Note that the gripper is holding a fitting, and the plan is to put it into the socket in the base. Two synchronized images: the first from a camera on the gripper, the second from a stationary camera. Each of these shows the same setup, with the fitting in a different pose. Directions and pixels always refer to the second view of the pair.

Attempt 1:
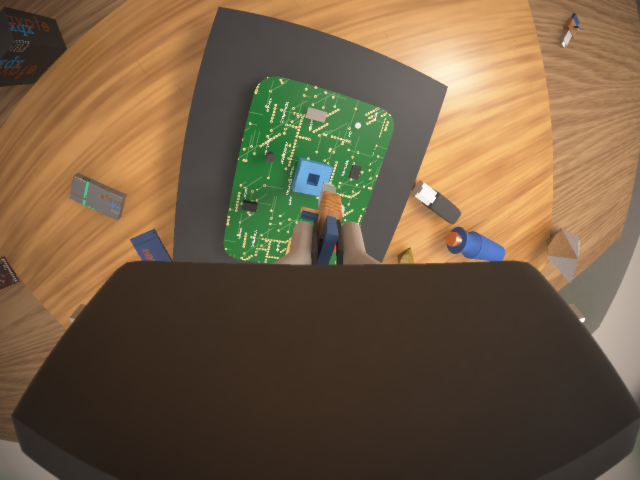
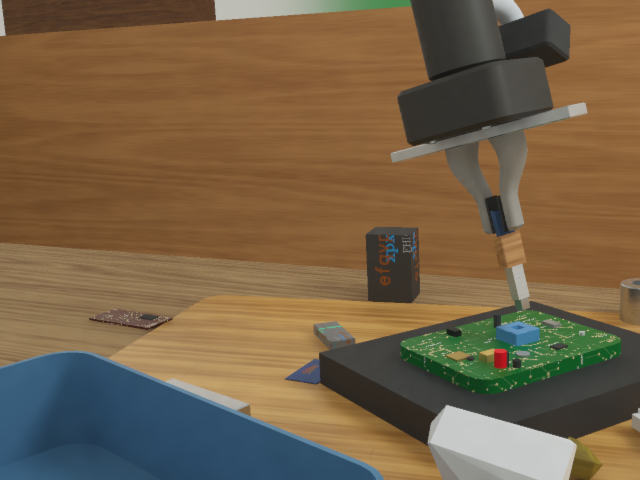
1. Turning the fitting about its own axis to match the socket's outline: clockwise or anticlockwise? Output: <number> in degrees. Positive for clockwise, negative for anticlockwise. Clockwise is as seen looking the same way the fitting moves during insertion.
+1
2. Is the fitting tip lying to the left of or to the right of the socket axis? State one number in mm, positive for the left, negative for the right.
-3
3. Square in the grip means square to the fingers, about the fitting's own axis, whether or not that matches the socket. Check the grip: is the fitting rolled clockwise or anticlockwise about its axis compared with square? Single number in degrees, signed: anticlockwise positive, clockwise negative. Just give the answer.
-17
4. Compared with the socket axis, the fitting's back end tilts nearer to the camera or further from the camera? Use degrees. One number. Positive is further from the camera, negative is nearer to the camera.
+7

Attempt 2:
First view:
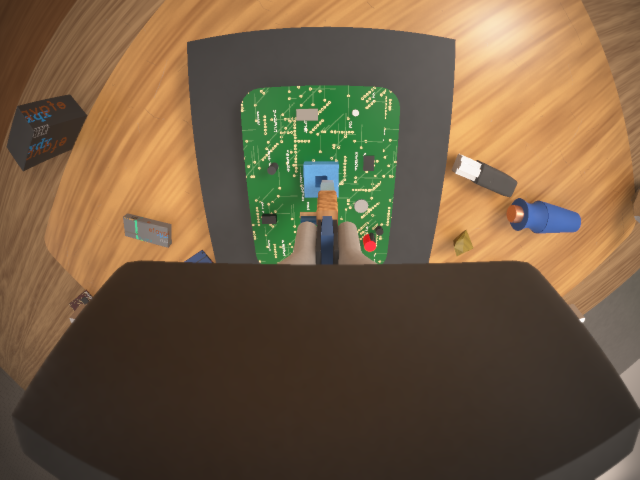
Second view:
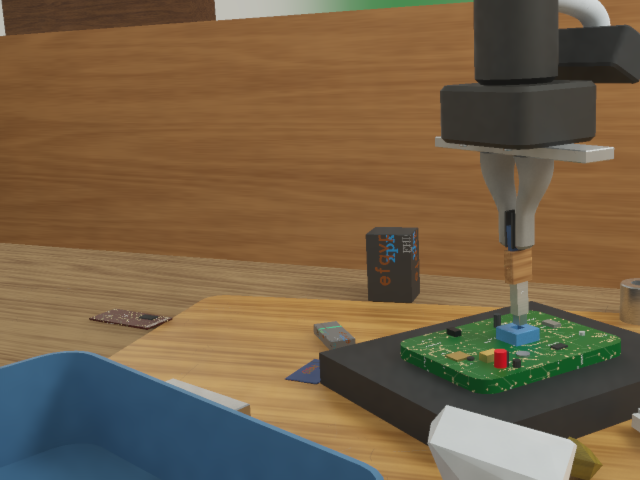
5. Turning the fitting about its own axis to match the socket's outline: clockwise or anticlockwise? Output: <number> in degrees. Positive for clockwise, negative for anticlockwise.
0
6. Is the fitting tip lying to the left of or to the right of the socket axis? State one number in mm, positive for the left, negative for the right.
-1
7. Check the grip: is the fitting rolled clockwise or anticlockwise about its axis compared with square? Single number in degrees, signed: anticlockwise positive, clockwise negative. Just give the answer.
0
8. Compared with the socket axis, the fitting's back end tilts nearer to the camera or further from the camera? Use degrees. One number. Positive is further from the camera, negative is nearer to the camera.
-1

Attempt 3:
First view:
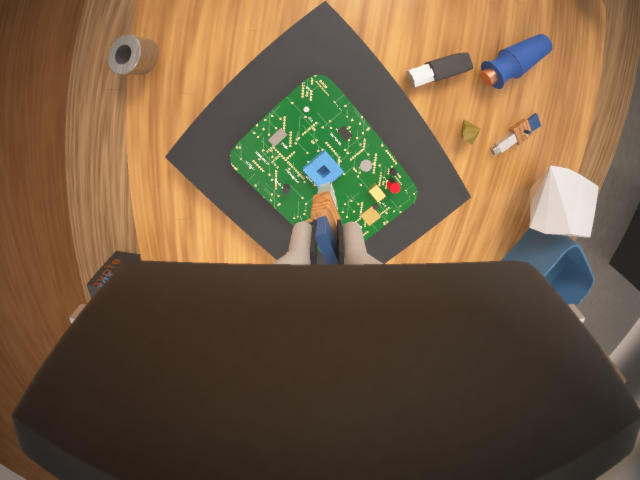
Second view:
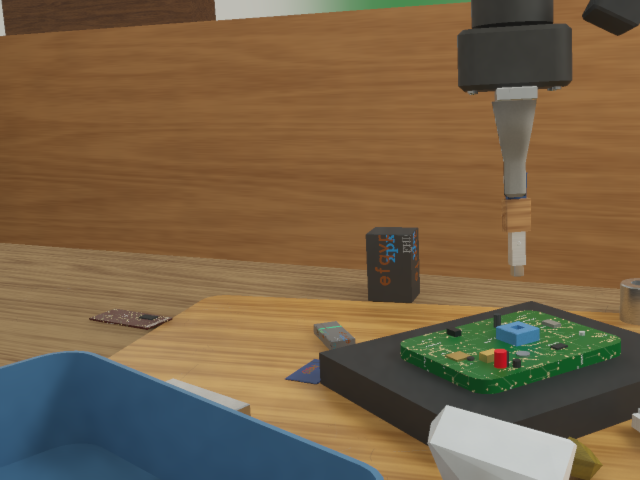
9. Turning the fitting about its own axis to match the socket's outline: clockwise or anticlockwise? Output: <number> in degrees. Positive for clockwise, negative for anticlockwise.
-20
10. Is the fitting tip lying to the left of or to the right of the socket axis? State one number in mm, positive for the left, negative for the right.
0
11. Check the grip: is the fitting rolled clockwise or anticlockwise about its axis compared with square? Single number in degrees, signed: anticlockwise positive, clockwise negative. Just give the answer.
+21
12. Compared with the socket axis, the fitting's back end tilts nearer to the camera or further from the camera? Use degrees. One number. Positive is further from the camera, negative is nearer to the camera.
+4

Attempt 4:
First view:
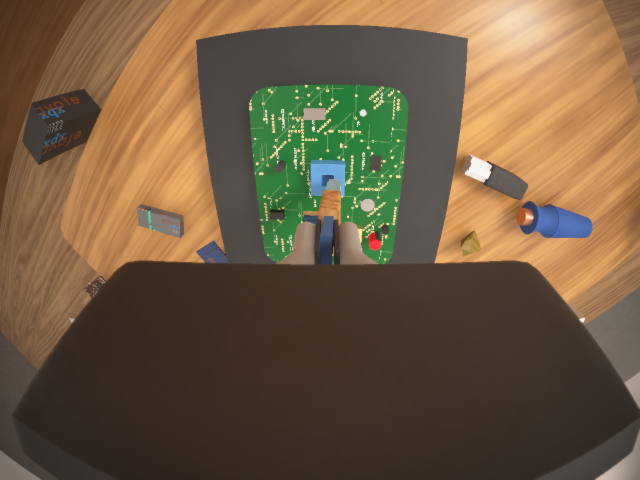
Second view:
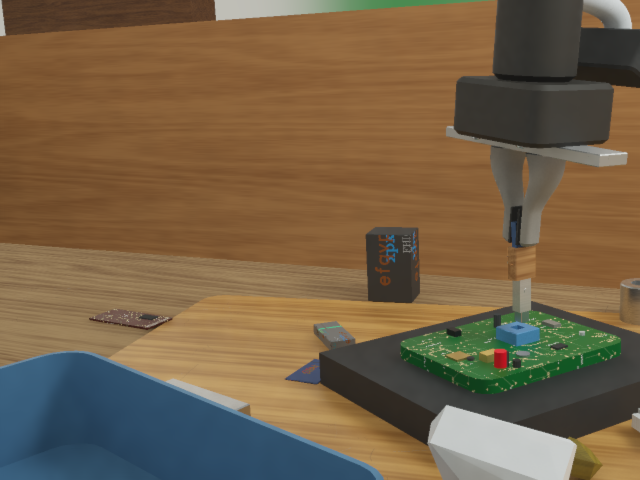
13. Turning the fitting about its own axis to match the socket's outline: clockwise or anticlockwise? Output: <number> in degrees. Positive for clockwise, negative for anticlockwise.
0
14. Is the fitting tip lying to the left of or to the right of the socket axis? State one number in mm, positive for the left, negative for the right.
-2
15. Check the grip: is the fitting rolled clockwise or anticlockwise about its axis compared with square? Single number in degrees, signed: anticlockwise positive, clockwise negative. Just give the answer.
0
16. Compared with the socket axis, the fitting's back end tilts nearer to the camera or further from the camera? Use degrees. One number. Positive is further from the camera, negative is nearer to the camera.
0
